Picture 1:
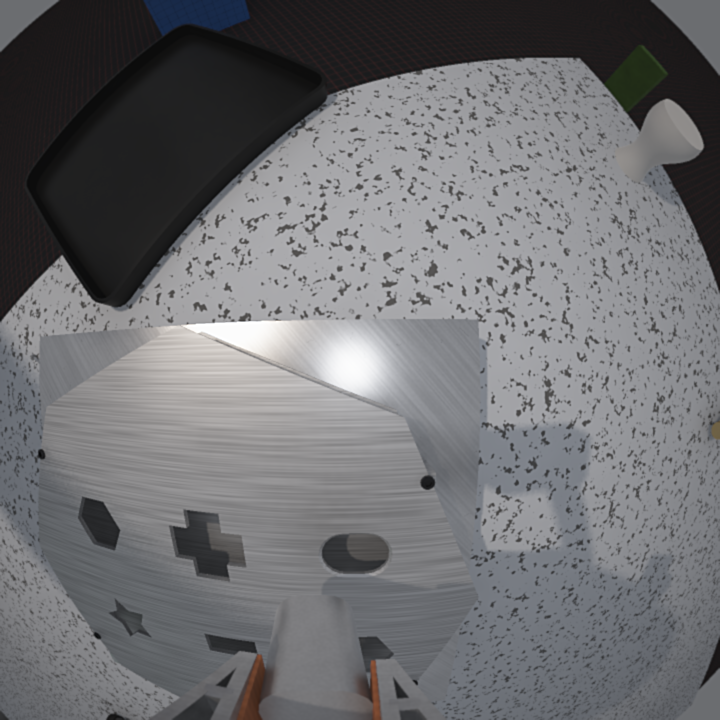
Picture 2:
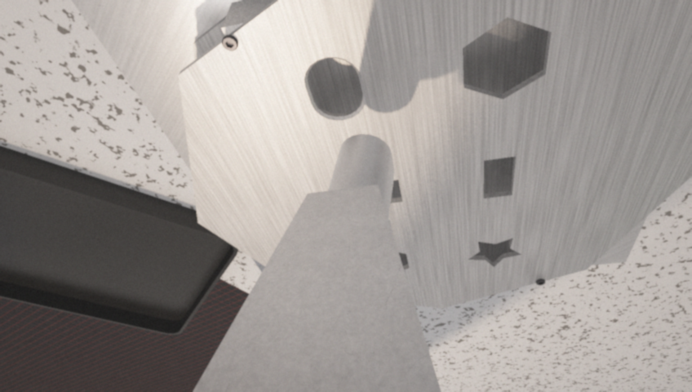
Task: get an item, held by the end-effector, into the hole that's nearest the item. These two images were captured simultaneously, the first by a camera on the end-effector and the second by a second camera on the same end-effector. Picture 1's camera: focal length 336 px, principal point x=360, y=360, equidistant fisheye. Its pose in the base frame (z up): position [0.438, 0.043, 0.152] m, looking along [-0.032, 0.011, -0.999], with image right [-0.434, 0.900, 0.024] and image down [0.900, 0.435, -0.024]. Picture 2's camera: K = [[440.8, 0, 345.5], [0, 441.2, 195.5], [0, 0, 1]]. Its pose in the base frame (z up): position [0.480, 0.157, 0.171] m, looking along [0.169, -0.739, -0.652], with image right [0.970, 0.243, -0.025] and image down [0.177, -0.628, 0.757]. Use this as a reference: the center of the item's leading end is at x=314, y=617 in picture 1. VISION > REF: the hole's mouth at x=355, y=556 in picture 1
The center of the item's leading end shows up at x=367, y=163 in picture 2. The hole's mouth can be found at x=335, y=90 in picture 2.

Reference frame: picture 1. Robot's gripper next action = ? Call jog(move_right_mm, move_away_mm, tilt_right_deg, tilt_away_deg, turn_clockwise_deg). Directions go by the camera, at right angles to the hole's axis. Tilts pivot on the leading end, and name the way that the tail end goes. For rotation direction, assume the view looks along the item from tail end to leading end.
jog(11.4, -9.2, -5, 8, -1)
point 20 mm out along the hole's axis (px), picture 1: x=356, y=591
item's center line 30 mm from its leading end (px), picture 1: x=315, y=686
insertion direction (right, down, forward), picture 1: [-0.02, 0.02, 1.00]
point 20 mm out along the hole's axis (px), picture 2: x=332, y=131
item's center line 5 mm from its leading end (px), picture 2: x=365, y=174
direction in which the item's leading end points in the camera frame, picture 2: [0.17, -0.70, 0.69]
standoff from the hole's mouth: 23.0 mm
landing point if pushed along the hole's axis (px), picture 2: x=366, y=115
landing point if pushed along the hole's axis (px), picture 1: x=320, y=575
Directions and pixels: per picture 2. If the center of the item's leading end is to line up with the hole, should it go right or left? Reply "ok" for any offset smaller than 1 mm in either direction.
left
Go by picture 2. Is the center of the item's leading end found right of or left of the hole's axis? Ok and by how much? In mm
right, 10.7 mm
